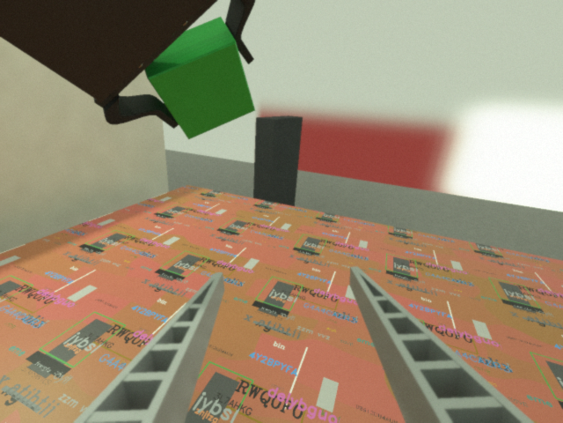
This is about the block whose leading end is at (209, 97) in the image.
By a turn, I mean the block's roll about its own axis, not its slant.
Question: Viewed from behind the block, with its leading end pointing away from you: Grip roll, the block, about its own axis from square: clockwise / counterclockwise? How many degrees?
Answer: counterclockwise, 17.3 degrees
